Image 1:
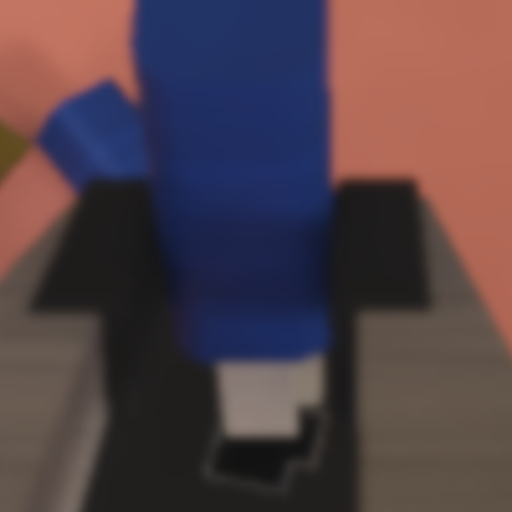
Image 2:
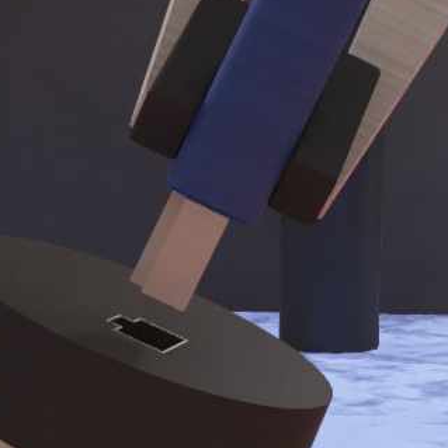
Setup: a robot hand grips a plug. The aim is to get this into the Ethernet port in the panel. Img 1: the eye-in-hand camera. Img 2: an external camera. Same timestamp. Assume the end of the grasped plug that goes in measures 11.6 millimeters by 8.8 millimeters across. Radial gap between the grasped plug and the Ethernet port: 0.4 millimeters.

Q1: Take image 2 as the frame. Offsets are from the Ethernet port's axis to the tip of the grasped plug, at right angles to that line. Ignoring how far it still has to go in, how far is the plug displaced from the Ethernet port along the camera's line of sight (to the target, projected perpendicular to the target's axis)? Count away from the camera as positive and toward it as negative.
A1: -1.1 mm
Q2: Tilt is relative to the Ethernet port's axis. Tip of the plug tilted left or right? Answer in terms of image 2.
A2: Left
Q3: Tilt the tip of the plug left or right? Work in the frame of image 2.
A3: Right
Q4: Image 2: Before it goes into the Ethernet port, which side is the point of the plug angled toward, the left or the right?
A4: It's angled toward the left.
